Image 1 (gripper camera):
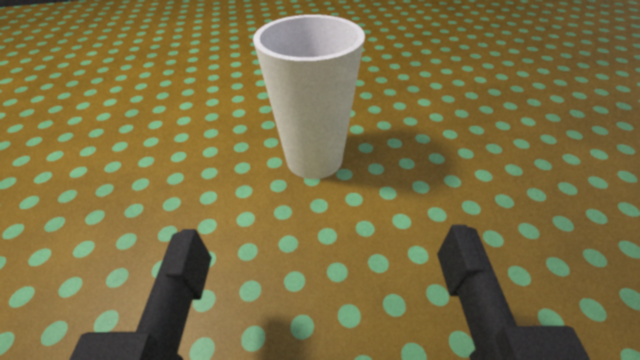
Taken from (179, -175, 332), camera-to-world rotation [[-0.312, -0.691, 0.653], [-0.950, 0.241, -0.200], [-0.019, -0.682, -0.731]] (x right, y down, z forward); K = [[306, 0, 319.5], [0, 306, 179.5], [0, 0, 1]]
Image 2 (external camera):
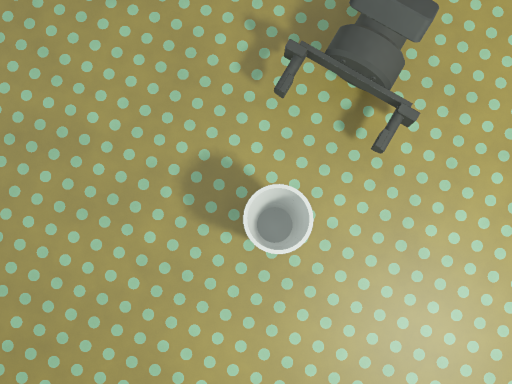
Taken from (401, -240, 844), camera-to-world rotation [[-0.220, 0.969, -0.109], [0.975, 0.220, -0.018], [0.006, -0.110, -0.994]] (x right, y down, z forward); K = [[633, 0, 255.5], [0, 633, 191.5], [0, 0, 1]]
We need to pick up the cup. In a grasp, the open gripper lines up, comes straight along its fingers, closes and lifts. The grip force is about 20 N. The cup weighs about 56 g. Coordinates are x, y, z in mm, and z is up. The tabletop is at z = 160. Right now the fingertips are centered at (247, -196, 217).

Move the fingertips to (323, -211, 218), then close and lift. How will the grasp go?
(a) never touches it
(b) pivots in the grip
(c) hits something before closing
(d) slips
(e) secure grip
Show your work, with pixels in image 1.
Open fingertips: (221, 132) and (391, 129)
Their height above the table: 58 mm
Way in: clear.
Between the pads: nothing. They close 7 mm short of it.
Answer: a

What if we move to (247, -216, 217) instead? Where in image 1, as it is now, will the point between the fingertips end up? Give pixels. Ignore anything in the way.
(364, 229)

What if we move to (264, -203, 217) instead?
(324, 208)
